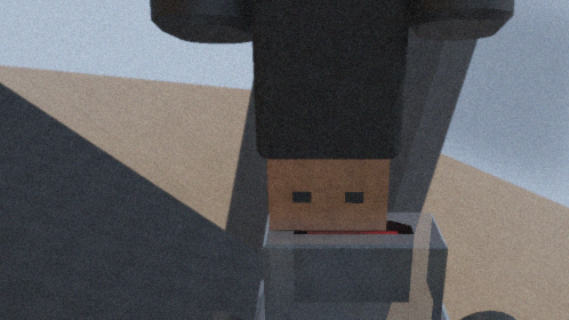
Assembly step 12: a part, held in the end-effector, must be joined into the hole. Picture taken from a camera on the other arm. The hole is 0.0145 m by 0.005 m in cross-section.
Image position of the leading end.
(327, 225)
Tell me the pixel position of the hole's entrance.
(352, 227)
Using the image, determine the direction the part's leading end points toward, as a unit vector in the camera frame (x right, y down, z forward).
[0.00, 0.87, 0.49]
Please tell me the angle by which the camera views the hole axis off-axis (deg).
70.1
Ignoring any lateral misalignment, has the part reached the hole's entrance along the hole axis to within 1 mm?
yes
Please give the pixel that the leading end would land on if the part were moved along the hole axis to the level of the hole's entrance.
(327, 226)
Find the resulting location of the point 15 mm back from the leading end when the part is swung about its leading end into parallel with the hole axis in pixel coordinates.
(328, 98)
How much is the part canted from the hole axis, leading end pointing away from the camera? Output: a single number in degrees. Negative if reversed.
0.0
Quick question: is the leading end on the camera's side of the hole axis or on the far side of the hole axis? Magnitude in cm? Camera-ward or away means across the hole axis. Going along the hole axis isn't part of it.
0.01 cm to the far side
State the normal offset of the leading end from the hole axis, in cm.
0.31
